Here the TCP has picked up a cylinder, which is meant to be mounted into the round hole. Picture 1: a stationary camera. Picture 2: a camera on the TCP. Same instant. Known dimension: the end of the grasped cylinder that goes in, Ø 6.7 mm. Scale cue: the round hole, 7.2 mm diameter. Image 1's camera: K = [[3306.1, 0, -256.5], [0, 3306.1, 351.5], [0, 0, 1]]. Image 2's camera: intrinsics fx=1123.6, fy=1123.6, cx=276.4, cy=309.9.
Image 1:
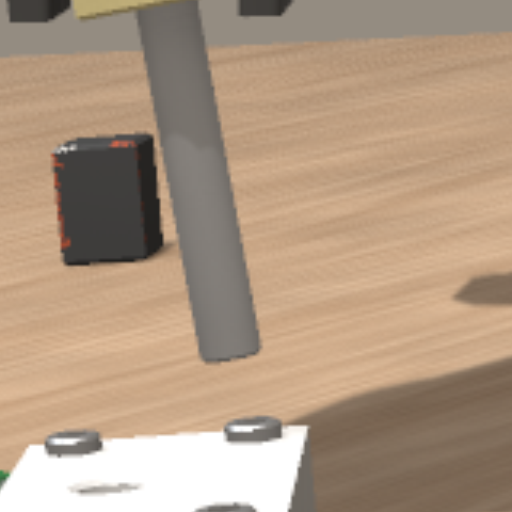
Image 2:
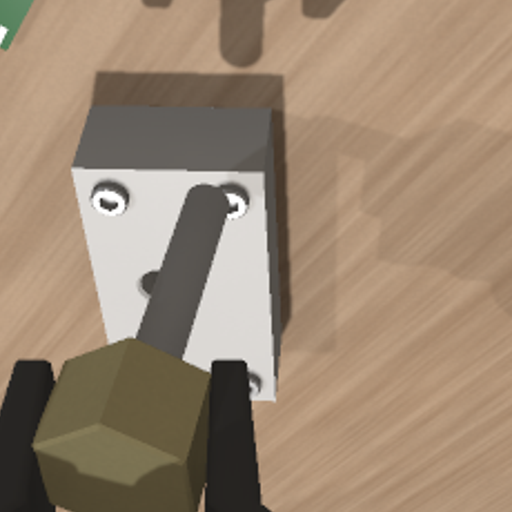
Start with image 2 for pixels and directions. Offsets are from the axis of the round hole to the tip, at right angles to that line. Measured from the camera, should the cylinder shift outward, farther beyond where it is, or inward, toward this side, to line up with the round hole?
Outward
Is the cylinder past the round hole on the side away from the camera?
No
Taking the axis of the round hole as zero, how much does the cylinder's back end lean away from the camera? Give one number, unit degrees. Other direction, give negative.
-1
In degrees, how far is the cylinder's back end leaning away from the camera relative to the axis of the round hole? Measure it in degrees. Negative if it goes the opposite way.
-1
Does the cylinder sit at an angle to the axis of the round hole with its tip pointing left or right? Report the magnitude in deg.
right, 6 deg
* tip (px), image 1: [231, 357]
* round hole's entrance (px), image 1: [109, 485]
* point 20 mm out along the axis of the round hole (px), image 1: [90, 290]
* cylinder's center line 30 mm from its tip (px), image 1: [180, 84]
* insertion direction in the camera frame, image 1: [0.11, 0.98, 0.14]
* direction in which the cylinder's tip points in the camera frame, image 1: [0.19, 0.98, 0.08]
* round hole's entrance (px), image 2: [160, 287]
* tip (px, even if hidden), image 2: [208, 199]
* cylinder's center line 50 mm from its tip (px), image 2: [120, 464]
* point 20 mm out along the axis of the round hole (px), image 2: [142, 376]
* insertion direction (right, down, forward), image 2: [0.07, -0.73, 0.68]
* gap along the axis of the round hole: 7.8 mm
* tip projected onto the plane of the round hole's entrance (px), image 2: [214, 166]
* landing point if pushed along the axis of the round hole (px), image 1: [238, 428]
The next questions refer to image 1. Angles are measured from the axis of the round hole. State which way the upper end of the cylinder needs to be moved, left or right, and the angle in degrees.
Right, 5 degrees
